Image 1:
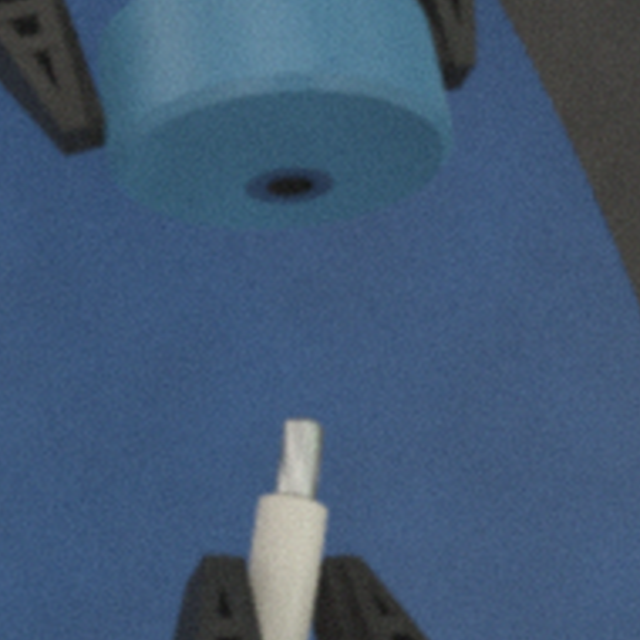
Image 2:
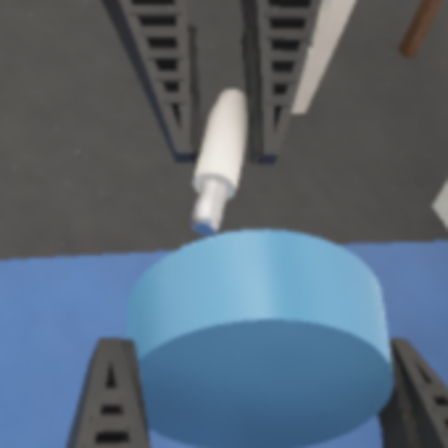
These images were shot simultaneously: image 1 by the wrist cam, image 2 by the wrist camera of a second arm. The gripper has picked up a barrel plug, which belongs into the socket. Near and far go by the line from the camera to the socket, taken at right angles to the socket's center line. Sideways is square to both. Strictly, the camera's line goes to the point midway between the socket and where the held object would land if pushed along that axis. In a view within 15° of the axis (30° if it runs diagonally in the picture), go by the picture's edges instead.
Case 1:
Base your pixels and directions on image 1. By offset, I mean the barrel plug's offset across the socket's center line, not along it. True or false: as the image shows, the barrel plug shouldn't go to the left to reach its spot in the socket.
True

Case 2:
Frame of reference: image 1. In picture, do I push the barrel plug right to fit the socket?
Yes

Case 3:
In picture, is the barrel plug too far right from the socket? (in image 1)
No

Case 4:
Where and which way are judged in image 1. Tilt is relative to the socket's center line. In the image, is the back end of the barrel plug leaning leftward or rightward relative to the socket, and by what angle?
Leftward, 10°

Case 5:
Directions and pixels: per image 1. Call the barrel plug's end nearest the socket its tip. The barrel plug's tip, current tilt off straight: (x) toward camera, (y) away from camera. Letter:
y

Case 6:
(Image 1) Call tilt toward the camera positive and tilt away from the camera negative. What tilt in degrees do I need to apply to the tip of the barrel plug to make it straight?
+9°

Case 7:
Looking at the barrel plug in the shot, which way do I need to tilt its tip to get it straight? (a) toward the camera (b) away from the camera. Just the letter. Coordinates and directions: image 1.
a

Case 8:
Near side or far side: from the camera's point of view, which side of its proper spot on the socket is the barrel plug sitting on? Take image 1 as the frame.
Far side

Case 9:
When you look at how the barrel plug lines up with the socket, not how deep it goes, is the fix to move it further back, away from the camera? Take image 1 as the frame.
No
